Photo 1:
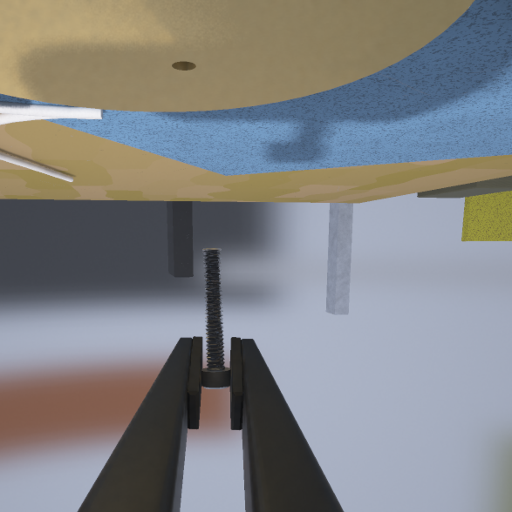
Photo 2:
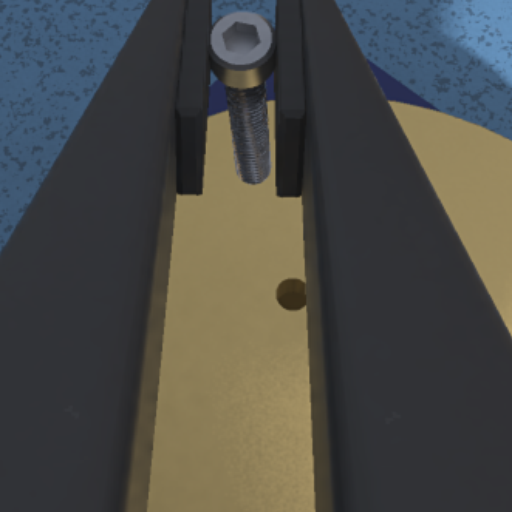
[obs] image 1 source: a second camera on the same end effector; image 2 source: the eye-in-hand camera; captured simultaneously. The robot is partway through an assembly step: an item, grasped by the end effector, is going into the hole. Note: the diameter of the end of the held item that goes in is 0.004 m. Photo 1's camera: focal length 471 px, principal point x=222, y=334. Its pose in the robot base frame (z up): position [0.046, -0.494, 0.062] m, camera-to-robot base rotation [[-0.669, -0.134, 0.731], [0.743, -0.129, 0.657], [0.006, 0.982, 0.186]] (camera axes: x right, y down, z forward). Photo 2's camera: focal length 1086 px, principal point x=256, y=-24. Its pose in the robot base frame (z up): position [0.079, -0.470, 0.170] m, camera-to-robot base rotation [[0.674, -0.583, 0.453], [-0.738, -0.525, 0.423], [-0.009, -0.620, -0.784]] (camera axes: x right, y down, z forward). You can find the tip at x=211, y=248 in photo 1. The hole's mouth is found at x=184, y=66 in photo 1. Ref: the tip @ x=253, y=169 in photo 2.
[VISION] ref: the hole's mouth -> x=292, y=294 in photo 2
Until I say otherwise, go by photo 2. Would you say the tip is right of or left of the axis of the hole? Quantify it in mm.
left, 5 mm

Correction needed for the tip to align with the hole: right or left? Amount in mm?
right, 5 mm

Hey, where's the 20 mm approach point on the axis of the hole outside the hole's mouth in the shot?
x=295, y=229

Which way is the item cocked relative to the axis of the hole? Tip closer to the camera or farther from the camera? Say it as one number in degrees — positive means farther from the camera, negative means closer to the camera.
5

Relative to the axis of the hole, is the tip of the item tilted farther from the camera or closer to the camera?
farther

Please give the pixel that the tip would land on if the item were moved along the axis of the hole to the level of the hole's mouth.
x=256, y=290

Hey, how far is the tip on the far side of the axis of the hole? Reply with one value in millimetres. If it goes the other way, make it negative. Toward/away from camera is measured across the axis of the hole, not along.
0

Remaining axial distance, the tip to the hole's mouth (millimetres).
34 mm

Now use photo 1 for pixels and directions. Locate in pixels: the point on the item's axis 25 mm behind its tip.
x=215, y=369

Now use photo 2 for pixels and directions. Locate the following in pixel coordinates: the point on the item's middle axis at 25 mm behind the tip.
x=243, y=58

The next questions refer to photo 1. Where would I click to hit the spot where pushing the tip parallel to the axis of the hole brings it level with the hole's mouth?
x=209, y=66

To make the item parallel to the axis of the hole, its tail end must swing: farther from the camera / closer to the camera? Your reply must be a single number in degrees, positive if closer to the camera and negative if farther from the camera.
-5

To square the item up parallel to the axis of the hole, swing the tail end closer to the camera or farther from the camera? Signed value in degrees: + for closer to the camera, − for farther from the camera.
-5

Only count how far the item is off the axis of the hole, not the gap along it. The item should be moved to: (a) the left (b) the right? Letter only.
a

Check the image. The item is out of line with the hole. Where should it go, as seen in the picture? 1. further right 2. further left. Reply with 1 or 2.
2
